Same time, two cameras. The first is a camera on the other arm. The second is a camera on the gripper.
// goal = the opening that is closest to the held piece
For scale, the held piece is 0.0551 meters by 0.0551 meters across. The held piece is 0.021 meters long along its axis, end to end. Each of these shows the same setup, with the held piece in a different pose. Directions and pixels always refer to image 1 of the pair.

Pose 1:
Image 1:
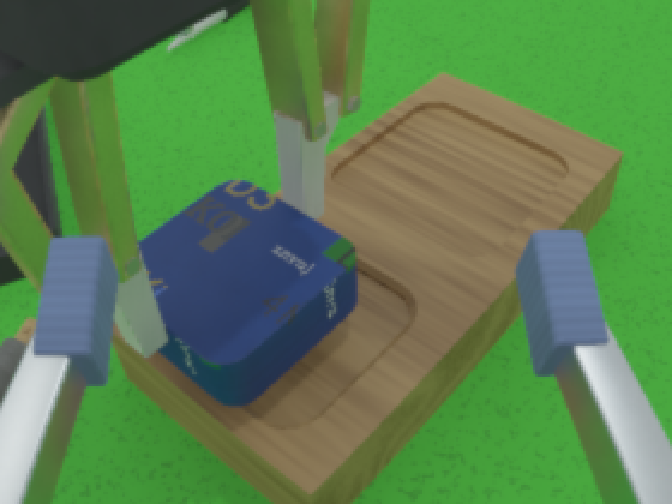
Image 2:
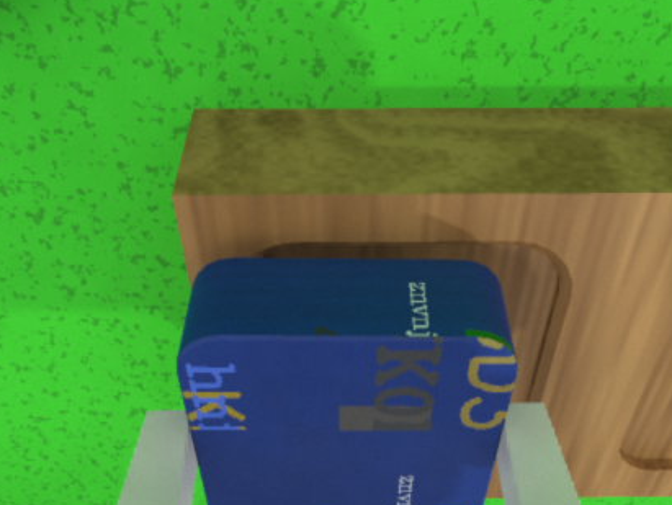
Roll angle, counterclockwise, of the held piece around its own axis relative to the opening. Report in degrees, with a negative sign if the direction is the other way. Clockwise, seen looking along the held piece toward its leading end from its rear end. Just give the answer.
-1

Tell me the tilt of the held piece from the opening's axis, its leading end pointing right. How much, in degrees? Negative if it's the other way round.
1

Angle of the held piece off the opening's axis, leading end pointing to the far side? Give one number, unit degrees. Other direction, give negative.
0

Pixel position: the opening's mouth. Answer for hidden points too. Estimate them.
(285, 315)

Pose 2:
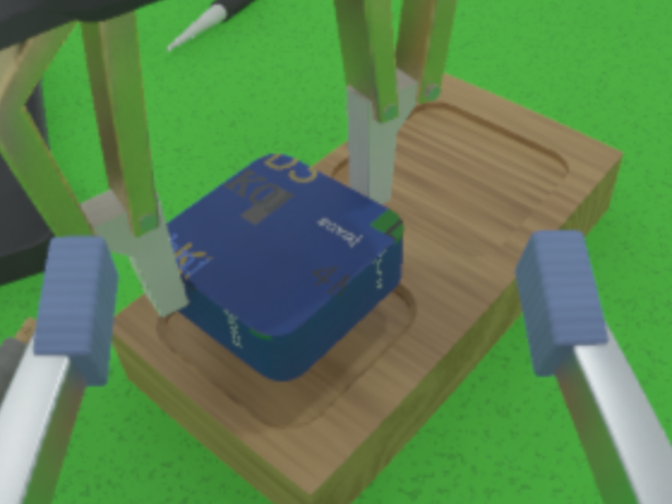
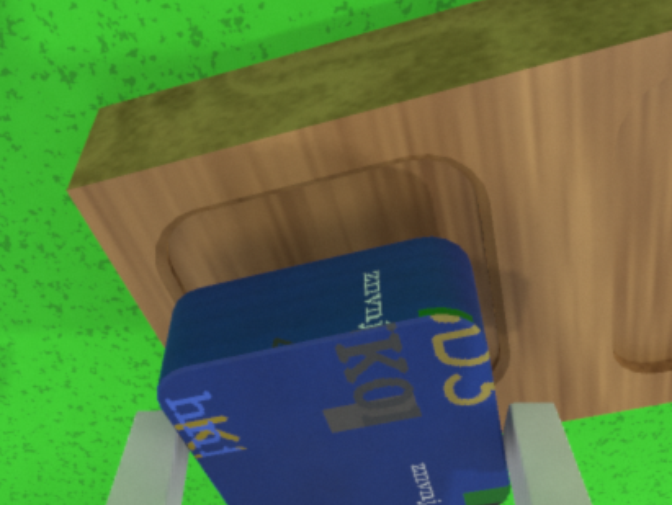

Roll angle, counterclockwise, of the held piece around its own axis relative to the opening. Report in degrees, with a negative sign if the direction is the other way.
0

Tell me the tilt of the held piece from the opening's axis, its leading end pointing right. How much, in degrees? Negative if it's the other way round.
0

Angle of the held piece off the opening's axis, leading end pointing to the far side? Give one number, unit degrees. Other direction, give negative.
0

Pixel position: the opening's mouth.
(285, 315)

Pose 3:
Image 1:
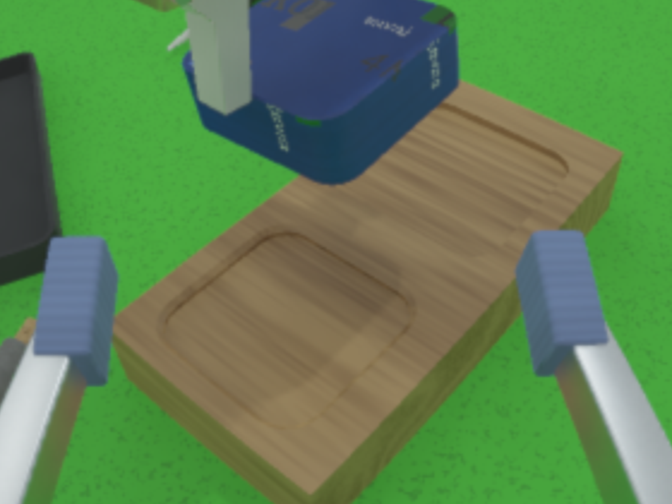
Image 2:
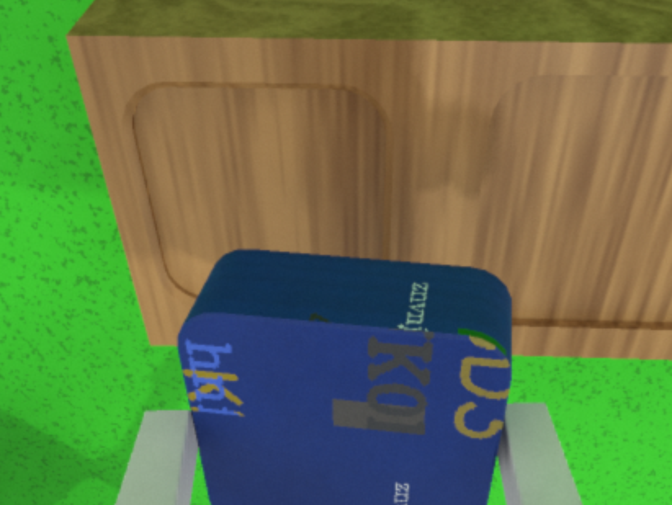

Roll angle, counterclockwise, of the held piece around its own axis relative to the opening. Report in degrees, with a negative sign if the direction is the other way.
0

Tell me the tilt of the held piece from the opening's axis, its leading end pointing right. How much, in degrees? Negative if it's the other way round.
7

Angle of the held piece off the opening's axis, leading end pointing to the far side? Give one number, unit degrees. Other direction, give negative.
2

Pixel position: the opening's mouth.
(285, 315)
